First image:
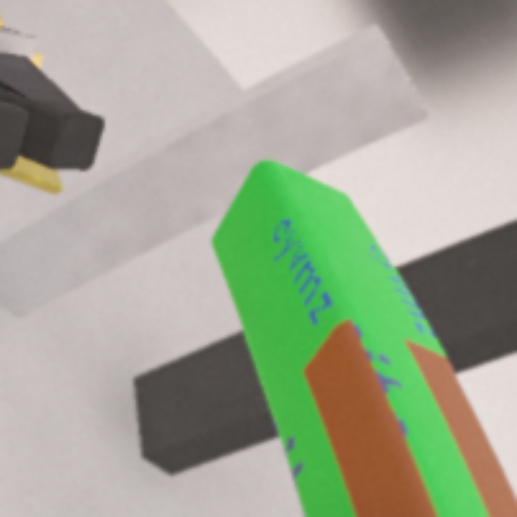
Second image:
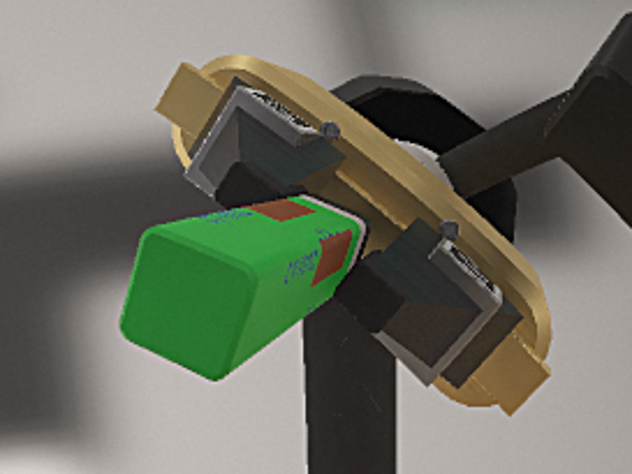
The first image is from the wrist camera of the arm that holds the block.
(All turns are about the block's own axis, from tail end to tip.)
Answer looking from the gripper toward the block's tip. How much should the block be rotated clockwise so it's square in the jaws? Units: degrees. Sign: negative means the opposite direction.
-17
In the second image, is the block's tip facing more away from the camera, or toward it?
Toward
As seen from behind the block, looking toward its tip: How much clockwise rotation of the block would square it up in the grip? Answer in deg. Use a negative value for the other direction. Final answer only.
-17
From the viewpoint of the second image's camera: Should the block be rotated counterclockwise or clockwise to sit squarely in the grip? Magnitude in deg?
Clockwise, 17°
